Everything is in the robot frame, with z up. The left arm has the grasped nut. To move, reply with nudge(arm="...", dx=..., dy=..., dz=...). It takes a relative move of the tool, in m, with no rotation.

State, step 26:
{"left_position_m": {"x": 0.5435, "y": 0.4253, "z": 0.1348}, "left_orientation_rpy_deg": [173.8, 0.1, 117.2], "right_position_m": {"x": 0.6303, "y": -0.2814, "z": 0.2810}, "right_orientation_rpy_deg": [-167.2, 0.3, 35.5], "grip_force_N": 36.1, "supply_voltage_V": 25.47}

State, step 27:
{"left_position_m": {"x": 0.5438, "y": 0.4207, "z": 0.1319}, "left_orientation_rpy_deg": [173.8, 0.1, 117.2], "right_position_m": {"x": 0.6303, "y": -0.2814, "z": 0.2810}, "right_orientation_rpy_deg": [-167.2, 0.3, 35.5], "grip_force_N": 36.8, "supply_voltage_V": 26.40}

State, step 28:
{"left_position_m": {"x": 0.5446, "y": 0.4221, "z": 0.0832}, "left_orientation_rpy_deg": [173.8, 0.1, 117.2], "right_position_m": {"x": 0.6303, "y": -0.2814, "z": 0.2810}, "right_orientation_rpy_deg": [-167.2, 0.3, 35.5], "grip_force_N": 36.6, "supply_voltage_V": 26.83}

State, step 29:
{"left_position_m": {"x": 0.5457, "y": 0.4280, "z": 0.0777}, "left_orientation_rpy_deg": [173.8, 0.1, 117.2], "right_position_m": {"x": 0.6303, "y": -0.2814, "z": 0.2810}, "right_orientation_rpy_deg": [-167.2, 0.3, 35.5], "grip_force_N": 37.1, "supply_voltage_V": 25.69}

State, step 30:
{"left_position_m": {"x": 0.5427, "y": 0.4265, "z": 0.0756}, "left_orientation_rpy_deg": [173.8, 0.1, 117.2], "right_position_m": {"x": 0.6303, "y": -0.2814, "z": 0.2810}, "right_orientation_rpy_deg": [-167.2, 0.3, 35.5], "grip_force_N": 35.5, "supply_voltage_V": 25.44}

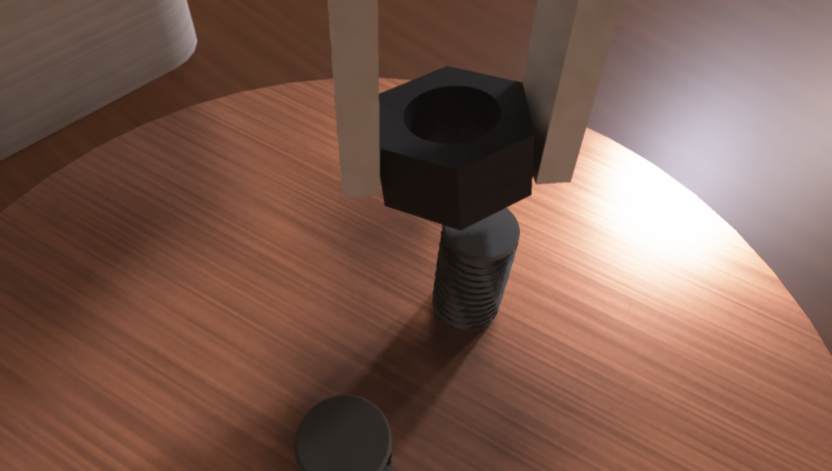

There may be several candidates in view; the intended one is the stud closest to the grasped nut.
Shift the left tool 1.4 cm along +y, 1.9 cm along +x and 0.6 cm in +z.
nudge(arm="left", dx=0.0190, dy=0.0140, dz=0.0060)
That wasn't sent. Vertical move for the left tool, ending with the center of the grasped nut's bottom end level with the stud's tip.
nudge(arm="left", dx=0.0000, dy=0.0000, dz=-0.0081)
